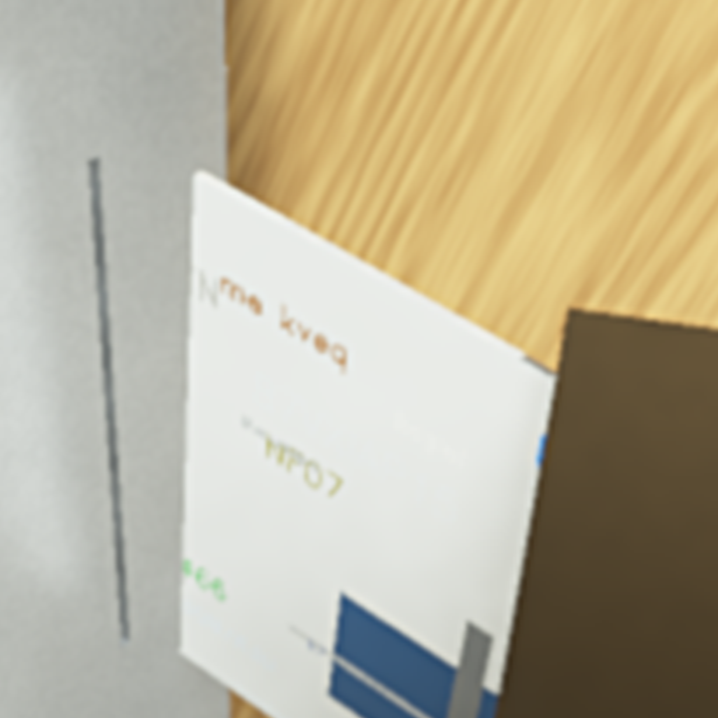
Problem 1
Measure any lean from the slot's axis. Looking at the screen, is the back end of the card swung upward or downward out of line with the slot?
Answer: downward
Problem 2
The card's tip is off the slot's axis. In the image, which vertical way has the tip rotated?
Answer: Up
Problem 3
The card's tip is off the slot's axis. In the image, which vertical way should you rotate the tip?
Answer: Down
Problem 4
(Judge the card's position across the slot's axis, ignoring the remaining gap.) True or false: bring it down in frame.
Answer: True
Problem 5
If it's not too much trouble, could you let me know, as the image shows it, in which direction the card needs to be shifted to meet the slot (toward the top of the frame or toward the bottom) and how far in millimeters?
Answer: Toward the bottom of the frame, 3 mm
